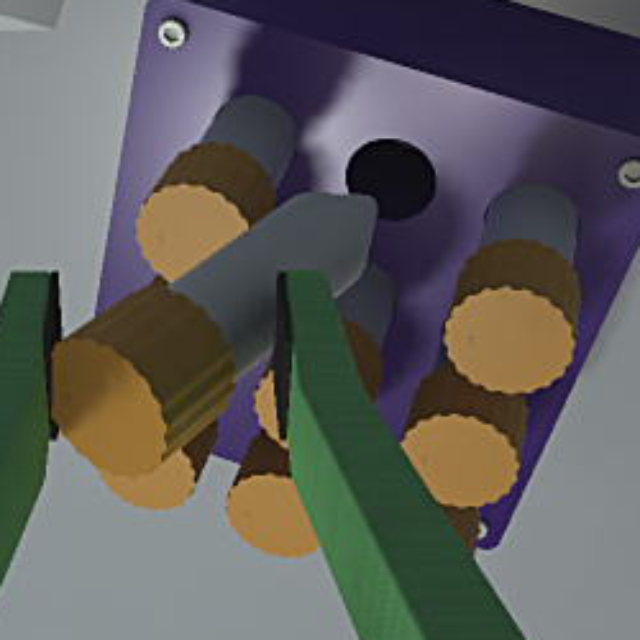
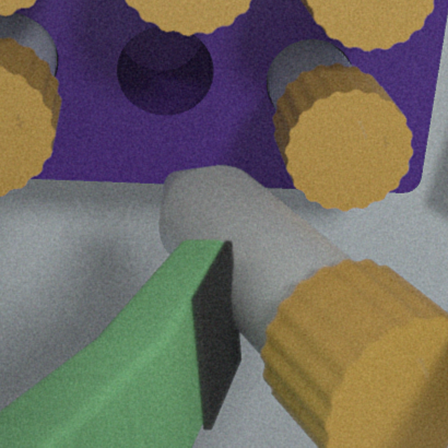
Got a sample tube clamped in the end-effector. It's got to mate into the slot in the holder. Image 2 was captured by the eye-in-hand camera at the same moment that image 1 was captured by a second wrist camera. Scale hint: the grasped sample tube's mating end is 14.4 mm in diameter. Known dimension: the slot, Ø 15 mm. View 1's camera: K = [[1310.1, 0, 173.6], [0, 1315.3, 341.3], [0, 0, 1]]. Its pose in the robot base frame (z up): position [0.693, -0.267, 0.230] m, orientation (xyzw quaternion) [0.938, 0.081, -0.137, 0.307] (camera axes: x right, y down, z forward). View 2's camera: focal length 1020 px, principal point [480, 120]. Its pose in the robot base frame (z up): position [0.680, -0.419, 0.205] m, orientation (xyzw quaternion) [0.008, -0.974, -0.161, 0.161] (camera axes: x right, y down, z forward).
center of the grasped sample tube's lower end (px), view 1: [366, 206]
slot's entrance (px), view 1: [390, 180]
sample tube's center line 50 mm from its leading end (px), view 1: [160, 364]
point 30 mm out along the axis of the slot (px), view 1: [353, 274]
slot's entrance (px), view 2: [166, 71]
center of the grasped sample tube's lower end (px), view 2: [176, 183]
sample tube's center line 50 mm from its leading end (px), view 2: [351, 348]
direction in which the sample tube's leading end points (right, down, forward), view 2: [-0.59, -0.30, 0.75]
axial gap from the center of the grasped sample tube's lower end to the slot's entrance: 25.7 mm
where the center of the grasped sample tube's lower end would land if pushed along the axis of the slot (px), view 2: [169, 124]
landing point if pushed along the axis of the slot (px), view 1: [397, 129]
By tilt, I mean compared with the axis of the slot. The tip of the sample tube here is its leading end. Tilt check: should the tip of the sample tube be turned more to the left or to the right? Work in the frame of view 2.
right
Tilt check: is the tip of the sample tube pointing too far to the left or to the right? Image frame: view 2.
left
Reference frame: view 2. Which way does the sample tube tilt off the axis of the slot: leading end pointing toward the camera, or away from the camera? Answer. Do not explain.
toward
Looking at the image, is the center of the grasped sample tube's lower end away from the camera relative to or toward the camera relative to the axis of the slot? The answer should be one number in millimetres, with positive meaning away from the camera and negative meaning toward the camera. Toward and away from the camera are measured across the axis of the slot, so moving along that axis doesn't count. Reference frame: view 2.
9.1
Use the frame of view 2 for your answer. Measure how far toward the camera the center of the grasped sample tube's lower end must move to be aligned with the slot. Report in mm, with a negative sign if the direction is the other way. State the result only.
9.1
